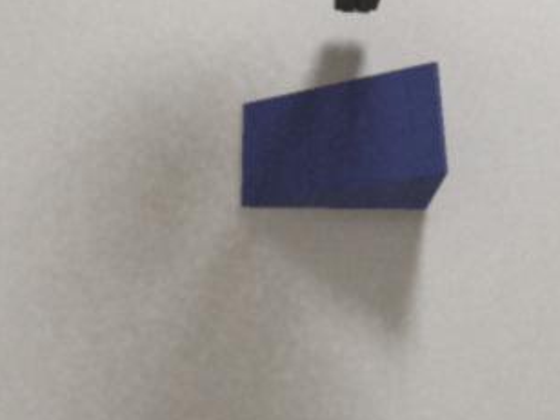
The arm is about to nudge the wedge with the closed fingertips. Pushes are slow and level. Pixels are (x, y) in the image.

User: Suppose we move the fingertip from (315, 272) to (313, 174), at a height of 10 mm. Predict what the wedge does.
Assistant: It slides, and turns clockwise by about 15° (seen from above).
